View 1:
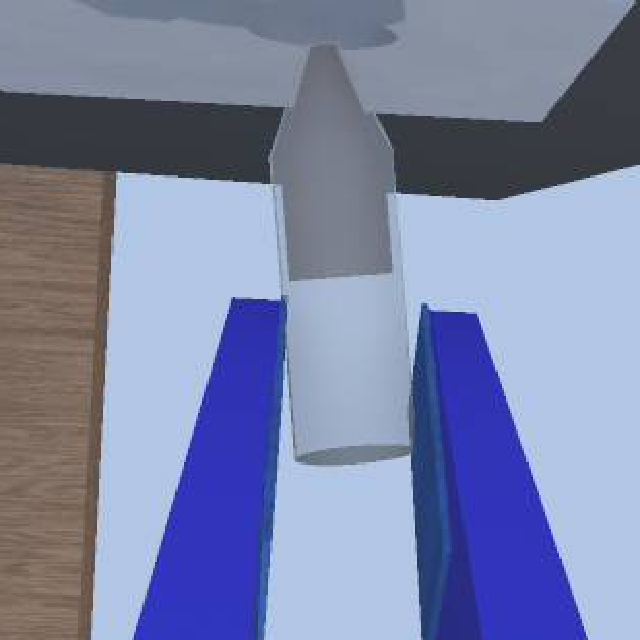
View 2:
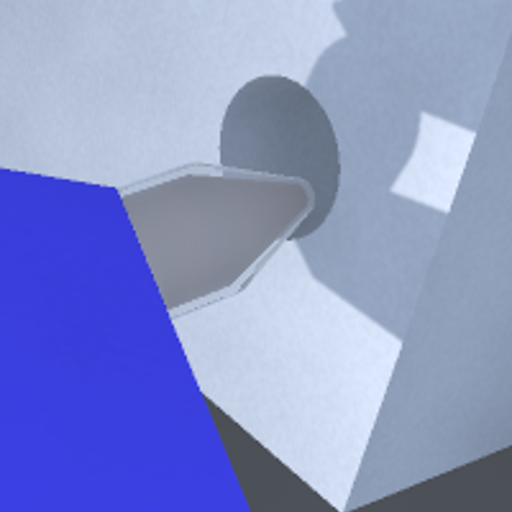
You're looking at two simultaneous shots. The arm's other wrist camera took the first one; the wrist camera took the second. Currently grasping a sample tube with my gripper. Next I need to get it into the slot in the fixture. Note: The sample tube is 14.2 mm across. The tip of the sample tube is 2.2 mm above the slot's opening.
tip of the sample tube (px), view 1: [322, 40]
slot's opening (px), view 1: [322, 33]
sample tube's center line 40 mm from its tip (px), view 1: [350, 388]
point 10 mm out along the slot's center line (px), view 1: [317, 117]
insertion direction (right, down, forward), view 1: [0.06, -1.00, -0.04]
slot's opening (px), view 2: [277, 158]
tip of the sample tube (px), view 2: [303, 194]
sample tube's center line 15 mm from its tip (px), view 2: [192, 236]
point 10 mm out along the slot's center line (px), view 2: [209, 172]
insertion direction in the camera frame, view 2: [0.81, -0.19, 0.55]
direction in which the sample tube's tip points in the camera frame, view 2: [0.84, -0.30, 0.46]
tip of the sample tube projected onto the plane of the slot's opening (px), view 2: [318, 191]
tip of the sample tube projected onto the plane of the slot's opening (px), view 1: [323, 21]
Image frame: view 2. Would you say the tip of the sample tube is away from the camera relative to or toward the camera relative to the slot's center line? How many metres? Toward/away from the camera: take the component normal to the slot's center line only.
toward, 0.0050 m
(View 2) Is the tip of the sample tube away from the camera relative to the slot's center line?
no
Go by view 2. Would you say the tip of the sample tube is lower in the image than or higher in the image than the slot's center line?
lower
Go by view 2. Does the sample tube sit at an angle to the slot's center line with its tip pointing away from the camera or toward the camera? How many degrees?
toward, 6°
